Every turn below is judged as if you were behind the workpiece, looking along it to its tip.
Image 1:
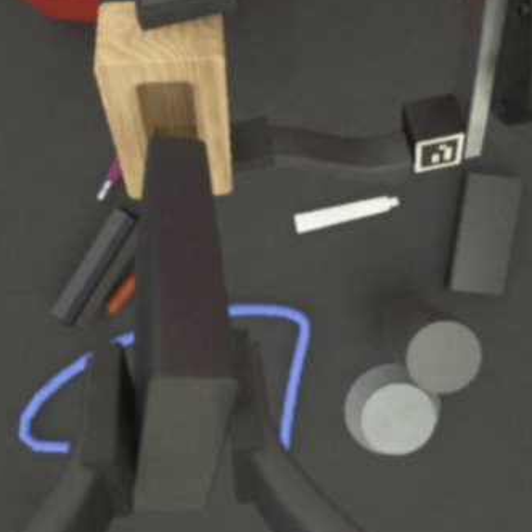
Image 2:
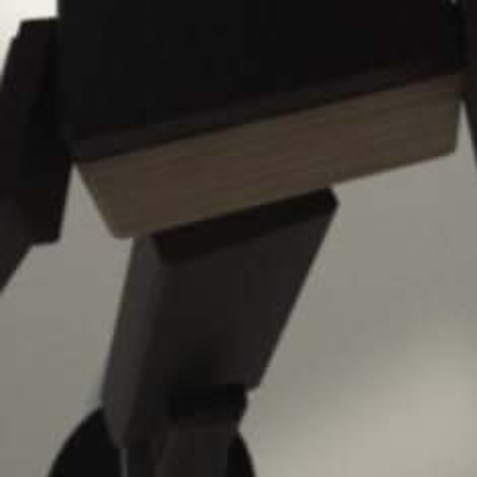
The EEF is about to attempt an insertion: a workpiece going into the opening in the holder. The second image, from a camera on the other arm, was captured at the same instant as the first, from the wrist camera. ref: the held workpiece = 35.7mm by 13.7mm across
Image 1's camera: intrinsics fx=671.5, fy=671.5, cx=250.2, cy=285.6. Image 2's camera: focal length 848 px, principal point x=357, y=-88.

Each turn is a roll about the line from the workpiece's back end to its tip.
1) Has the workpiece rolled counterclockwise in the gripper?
No
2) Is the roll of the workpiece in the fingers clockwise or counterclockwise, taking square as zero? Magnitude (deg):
Clockwise, 14 degrees
